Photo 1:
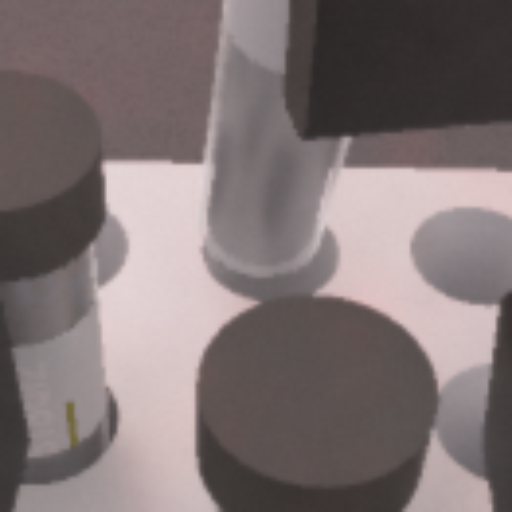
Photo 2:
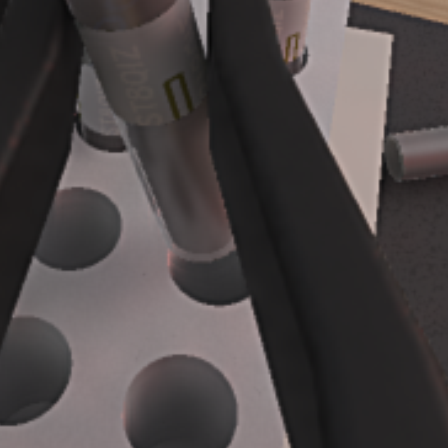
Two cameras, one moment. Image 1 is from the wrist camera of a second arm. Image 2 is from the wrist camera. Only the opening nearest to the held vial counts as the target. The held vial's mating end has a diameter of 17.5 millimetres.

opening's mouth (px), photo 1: (271, 250)
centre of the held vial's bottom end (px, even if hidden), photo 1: (259, 227)
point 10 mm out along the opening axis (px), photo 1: (274, 201)
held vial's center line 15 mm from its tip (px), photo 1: (272, 163)
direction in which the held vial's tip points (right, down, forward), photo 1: [-0.15, 0.45, 0.88]
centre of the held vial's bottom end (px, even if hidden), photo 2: (206, 225)
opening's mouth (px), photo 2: (217, 259)
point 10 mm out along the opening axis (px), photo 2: (219, 231)
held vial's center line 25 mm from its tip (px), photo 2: (179, 147)
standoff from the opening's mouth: 7.8 mm
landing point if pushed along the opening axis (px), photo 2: (205, 247)
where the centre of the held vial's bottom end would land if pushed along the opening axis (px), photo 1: (256, 265)

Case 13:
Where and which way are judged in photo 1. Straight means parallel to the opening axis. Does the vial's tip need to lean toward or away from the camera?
It needs to lean toward the camera.

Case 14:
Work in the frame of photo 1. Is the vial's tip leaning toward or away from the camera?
It's leaning away from the camera.

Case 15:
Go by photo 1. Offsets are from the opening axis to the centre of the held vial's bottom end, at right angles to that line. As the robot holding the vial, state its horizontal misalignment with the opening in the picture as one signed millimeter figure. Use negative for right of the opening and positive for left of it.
+1.9 mm

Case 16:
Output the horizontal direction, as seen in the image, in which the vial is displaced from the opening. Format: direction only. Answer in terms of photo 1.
left

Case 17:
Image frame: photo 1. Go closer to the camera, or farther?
Farther.

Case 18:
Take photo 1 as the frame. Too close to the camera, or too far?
Too close.

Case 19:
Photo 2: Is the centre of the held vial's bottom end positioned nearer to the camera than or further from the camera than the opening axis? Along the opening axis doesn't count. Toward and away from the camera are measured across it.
further
